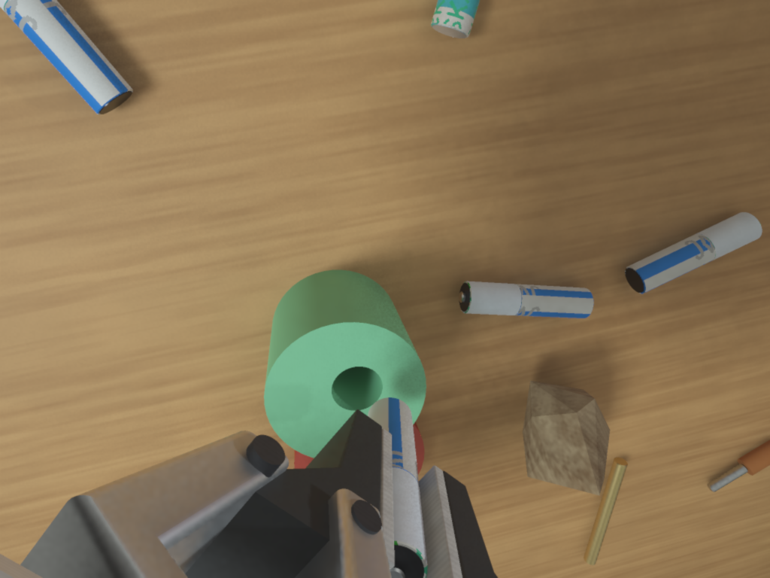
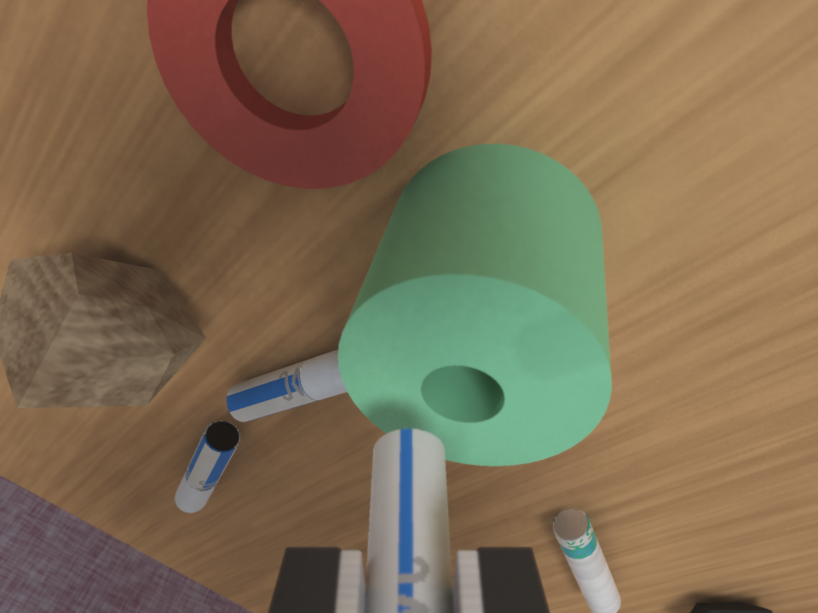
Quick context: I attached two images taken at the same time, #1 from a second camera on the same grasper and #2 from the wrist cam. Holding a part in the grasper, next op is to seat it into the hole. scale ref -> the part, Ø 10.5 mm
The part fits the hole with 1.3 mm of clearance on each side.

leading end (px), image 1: (389, 416)
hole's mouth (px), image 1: (357, 388)
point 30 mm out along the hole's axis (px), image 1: (375, 474)
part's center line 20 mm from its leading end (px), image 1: (390, 469)
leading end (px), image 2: (408, 449)
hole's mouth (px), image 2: (462, 395)
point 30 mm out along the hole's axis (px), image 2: (427, 584)
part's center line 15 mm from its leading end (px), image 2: (408, 544)
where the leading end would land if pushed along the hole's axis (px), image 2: (421, 399)
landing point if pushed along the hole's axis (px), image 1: (383, 393)

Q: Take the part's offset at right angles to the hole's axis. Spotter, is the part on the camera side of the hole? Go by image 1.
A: No

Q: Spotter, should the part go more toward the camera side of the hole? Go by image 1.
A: Yes

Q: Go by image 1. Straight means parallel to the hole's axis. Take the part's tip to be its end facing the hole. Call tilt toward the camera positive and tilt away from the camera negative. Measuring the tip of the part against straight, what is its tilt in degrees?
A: -8°

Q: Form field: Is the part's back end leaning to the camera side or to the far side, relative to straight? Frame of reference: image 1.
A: The back end leans 8° to the camera side.

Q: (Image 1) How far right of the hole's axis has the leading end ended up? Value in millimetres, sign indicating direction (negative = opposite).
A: 6.1

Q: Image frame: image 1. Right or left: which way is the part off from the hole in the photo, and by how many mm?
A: Right, 6.1 mm
